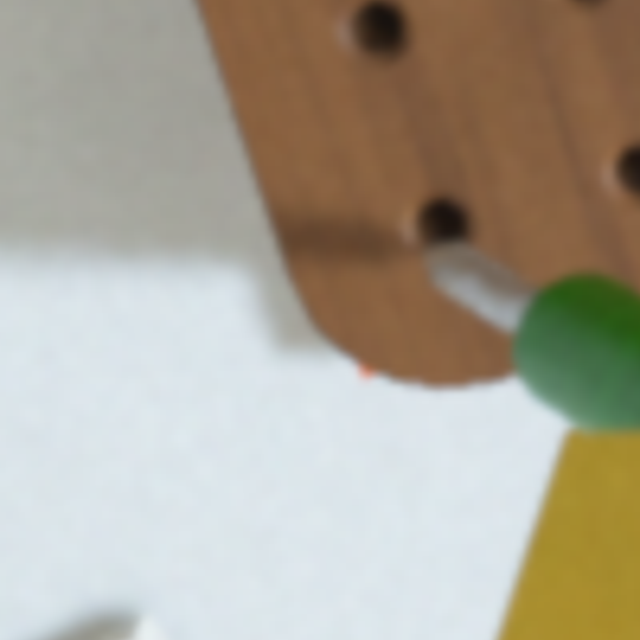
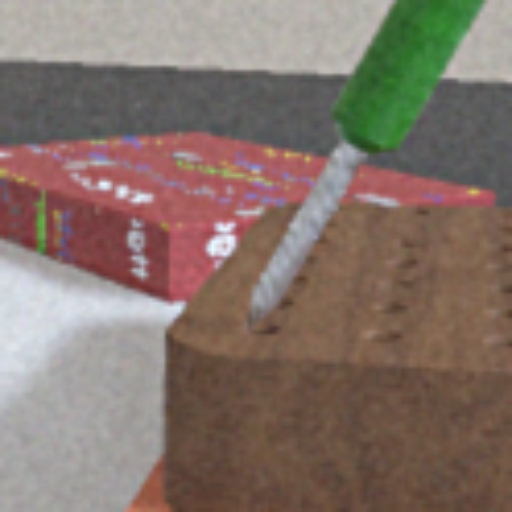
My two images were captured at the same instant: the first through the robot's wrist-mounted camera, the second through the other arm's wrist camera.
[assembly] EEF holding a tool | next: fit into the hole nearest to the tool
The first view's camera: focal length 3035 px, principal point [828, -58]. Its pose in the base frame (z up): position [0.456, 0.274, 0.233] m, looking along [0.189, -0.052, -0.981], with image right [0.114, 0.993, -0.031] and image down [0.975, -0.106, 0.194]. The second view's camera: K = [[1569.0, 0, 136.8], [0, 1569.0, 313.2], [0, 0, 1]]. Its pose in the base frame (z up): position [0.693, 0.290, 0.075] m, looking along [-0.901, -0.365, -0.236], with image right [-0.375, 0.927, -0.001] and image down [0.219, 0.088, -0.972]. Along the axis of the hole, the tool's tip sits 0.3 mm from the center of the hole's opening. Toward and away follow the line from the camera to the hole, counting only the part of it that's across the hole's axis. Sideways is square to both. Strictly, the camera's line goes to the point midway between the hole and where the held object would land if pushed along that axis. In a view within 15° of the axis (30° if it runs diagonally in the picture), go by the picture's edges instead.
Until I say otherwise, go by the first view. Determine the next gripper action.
Tilt the tool's rear end 23° to the left and 18° further from the camera, pivoting on its tip. Move the tool 1.9 mm nearer to the camera. Then slide it straight in.
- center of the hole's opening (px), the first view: [439, 227]
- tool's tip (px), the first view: [426, 251]
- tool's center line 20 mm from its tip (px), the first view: [529, 312]
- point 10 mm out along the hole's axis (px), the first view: [415, 270]
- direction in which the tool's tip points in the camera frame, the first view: [-0.45, -0.11, 0.89]
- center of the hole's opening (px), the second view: [259, 329]
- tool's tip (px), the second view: [247, 329]
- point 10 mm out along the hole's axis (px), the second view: [260, 249]
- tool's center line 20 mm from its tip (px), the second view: [327, 192]
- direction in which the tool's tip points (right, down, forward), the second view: [-0.45, 0.81, 0.37]
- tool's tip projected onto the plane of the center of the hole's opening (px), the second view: [247, 331]
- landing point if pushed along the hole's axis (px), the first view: [427, 250]
